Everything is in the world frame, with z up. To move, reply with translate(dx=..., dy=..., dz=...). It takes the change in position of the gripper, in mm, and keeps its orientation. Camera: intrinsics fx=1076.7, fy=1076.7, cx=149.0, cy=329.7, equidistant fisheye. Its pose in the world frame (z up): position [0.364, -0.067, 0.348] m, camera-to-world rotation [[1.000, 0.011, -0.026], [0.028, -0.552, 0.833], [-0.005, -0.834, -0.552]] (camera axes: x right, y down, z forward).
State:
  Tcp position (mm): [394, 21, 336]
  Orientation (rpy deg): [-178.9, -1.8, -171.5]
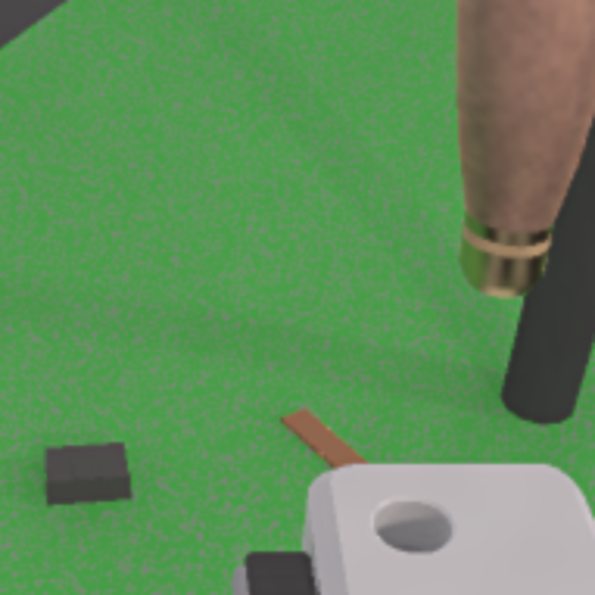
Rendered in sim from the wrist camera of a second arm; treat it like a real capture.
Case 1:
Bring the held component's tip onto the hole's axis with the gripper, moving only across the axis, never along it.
translate(dx=-4, dy=-1, dz=0)
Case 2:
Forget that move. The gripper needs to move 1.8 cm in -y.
translate(dx=0, dy=-18, dz=0)
